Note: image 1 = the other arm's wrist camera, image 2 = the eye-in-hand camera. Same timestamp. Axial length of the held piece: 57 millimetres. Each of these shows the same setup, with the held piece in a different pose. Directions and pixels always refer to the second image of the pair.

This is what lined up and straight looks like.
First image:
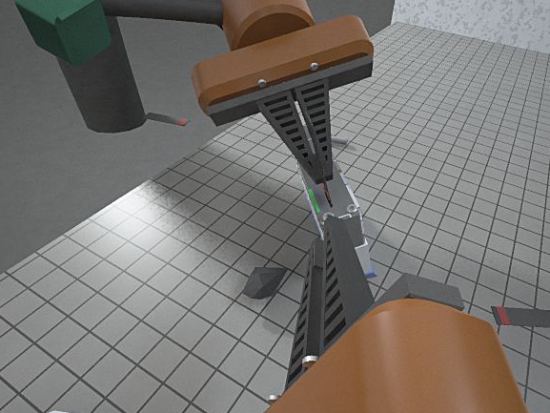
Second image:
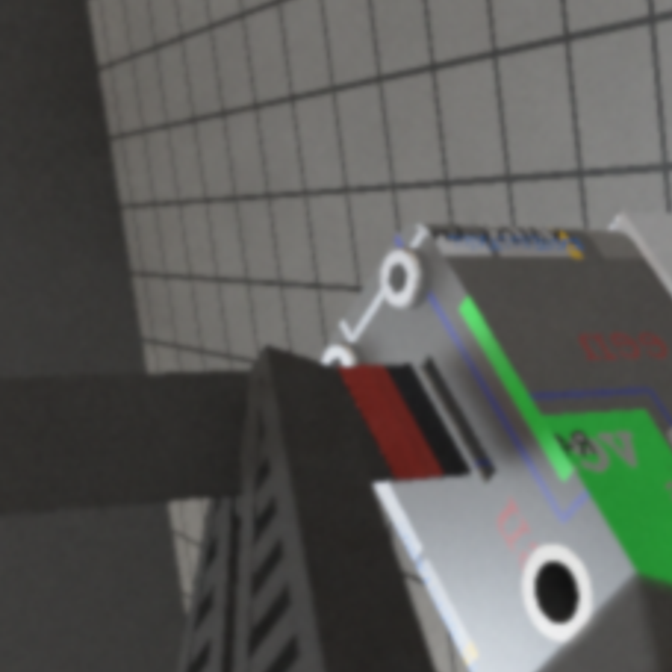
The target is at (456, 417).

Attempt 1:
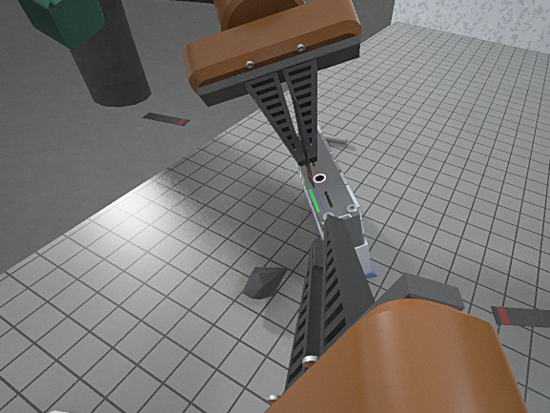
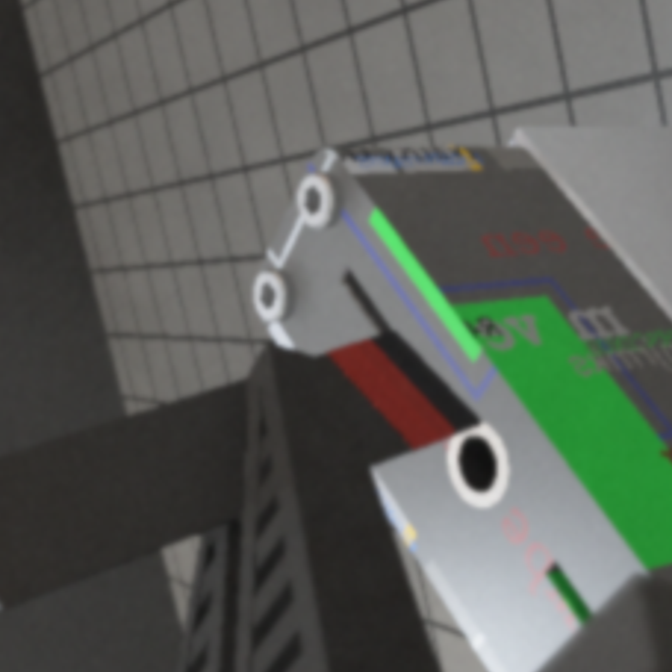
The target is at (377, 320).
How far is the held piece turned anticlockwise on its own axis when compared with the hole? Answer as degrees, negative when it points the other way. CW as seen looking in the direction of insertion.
3
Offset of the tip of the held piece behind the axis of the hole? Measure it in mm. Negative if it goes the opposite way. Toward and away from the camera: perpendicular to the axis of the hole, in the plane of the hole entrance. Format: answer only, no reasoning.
-15.3
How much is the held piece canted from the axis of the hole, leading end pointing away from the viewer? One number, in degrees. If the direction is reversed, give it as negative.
2
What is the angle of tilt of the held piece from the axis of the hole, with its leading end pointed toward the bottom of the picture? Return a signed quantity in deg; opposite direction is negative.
-9
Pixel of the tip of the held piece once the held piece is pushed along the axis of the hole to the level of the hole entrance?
(470, 372)
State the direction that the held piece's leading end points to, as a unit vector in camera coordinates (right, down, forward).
[0.78, -0.27, 0.57]
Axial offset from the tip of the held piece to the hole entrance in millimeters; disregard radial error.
4.9 mm

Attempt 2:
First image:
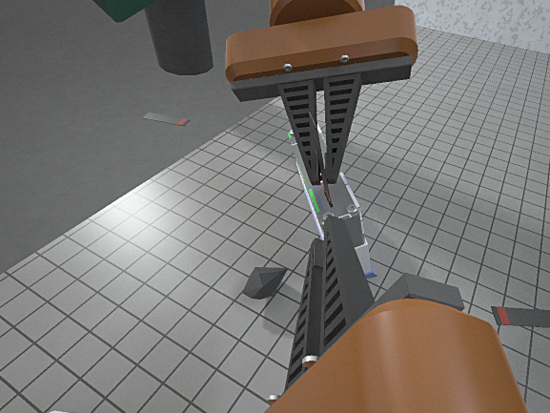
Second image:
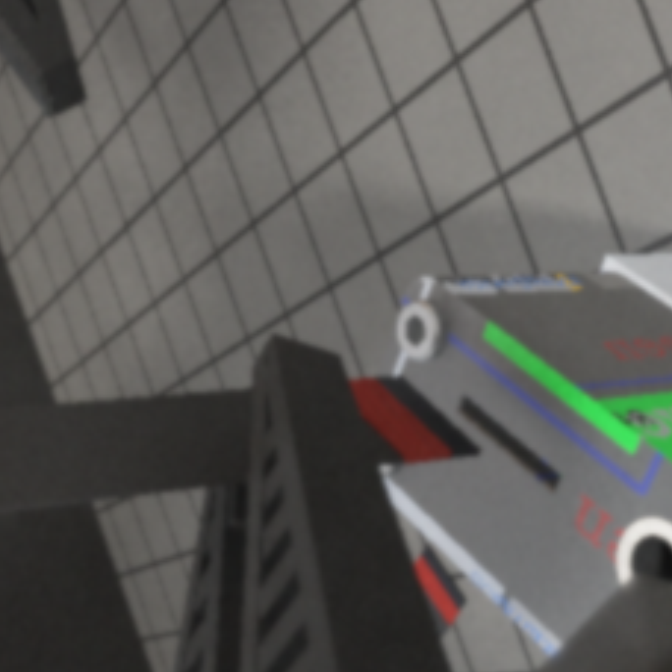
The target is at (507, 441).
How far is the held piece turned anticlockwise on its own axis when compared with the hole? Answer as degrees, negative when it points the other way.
0
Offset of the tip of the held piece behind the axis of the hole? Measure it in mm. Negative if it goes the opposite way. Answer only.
3.9
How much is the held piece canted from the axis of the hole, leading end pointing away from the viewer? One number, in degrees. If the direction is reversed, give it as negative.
-3
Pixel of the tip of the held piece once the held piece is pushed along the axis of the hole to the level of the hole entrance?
(477, 410)
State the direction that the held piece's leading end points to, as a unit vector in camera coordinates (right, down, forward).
[0.83, -0.08, 0.55]
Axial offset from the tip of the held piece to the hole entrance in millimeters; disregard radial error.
5.7 mm

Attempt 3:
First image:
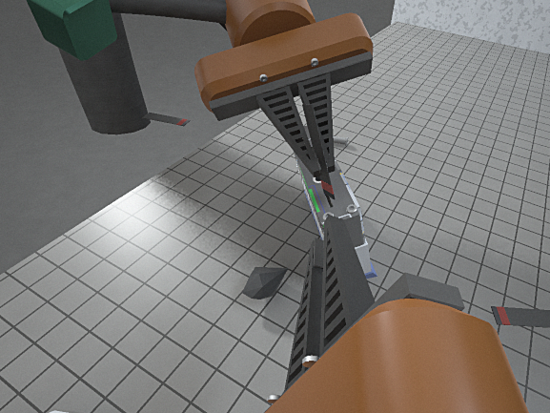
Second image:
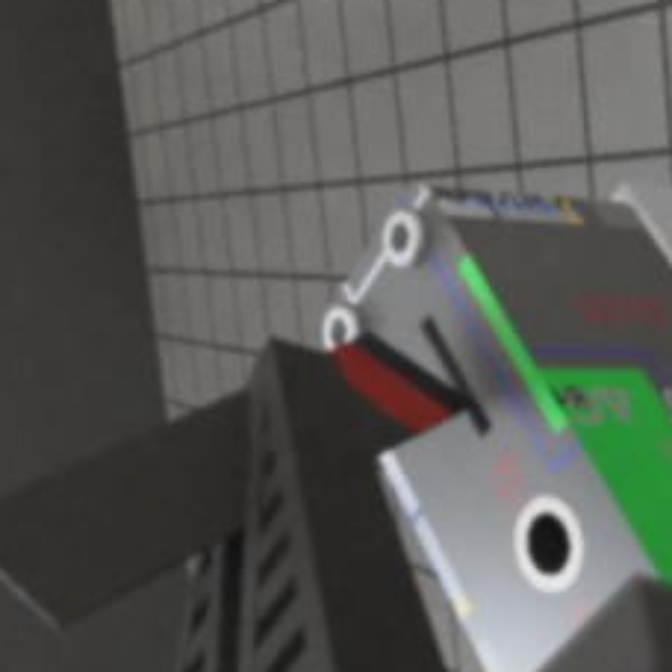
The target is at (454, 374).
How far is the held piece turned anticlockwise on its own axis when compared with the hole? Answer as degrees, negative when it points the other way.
14
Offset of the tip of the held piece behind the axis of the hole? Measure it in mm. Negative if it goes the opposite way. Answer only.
1.7
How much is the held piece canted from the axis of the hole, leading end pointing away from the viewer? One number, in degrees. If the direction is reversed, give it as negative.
12
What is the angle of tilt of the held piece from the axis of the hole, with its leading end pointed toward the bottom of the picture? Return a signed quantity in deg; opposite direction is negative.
-17
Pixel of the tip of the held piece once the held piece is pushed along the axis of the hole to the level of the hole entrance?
(444, 368)
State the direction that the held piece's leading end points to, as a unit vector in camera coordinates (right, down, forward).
[0.67, -0.33, 0.66]
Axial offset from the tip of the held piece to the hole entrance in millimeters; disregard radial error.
3.4 mm
